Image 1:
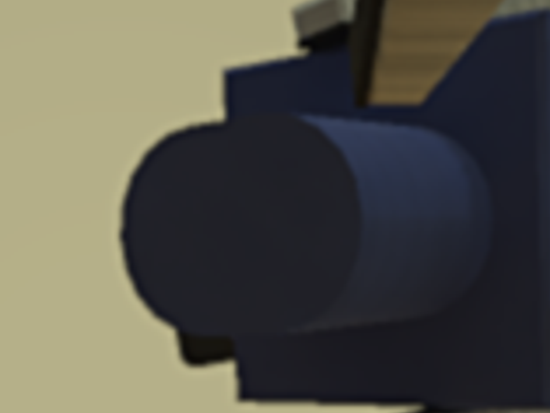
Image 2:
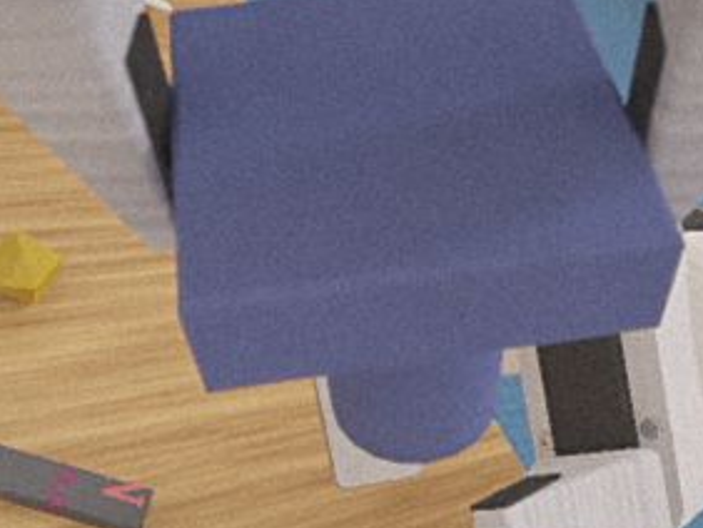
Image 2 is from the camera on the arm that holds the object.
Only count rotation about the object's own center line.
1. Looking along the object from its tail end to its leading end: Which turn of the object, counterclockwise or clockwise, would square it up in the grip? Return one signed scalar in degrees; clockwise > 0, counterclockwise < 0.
10
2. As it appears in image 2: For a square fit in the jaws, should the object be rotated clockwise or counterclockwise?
Clockwise
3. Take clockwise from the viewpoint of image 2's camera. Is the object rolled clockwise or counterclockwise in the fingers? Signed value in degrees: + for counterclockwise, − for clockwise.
10
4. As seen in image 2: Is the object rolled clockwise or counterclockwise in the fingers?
Counterclockwise
